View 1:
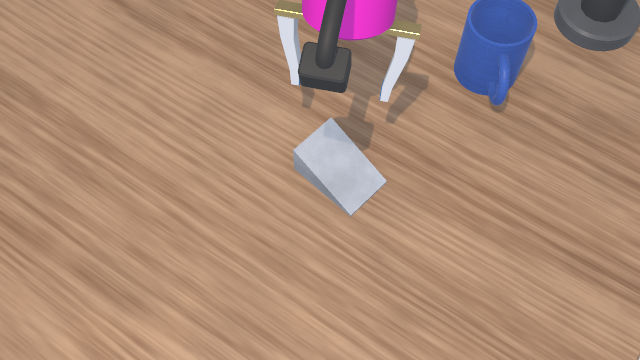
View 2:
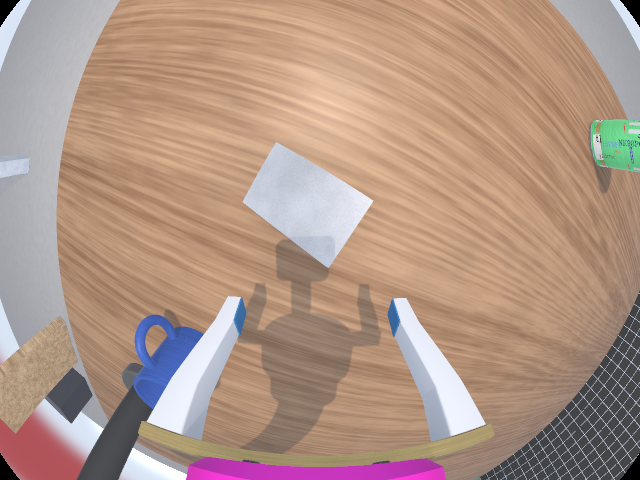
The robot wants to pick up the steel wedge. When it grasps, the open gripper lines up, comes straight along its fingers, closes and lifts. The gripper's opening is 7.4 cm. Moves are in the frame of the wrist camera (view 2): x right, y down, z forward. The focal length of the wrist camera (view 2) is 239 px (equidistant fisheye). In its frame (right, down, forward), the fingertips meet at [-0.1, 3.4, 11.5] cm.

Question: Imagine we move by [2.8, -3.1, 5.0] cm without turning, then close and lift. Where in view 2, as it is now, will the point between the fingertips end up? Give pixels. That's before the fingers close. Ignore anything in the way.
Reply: [357, 243]

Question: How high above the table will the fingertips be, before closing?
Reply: 2.1 cm

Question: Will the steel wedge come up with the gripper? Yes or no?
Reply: No

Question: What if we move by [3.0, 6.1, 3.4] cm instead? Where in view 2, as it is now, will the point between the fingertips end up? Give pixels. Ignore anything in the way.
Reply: [360, 374]

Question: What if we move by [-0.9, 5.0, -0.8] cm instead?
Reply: [300, 398]

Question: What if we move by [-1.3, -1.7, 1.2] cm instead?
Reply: [293, 270]

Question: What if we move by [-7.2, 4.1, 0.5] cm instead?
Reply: [200, 361]

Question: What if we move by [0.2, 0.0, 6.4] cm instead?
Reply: [320, 284]

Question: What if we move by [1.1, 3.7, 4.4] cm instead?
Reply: [333, 339]

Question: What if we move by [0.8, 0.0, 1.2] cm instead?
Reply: [331, 301]

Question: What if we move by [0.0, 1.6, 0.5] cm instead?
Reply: [317, 333]
